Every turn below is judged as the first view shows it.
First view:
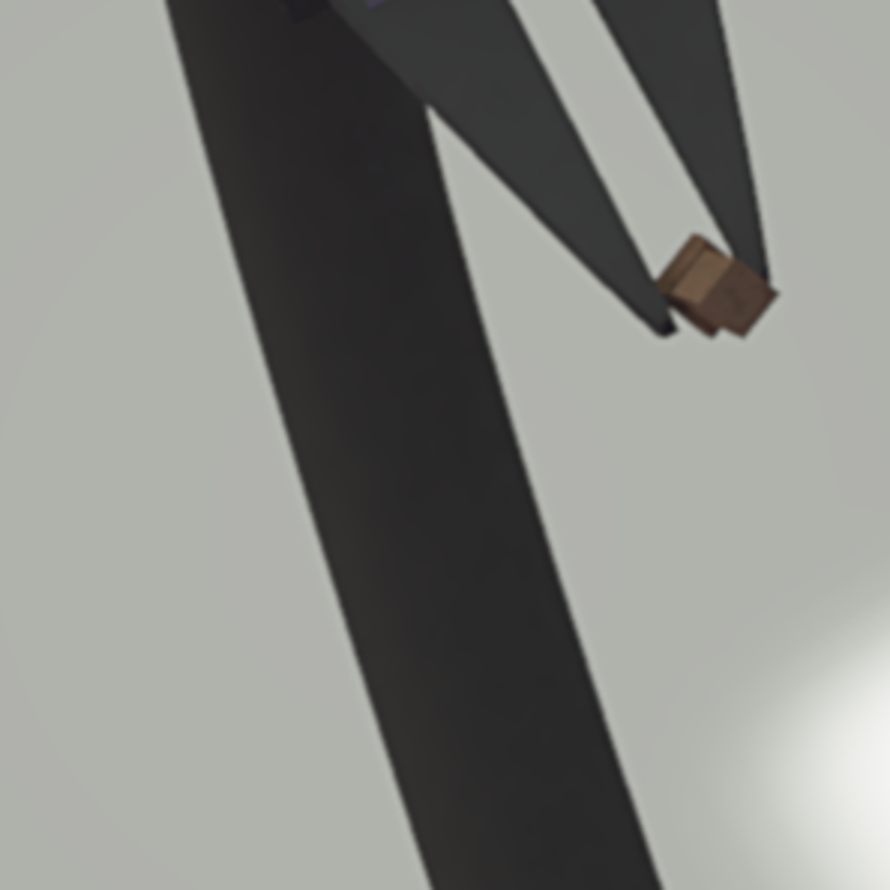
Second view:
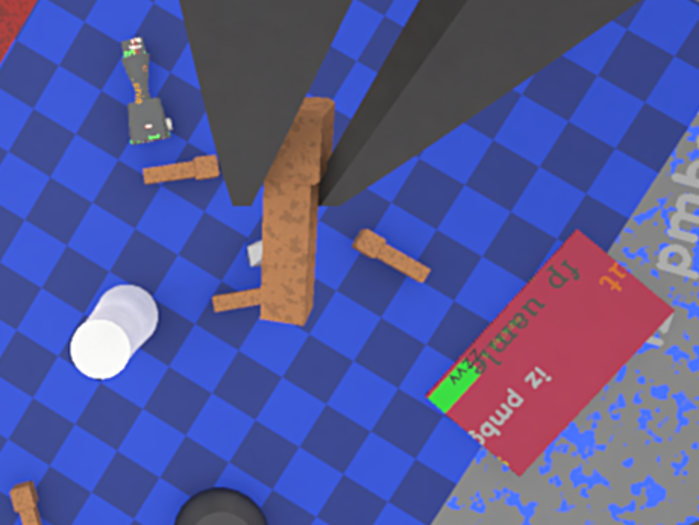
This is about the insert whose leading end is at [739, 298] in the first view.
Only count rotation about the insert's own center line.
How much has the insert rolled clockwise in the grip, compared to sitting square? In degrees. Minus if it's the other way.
-26
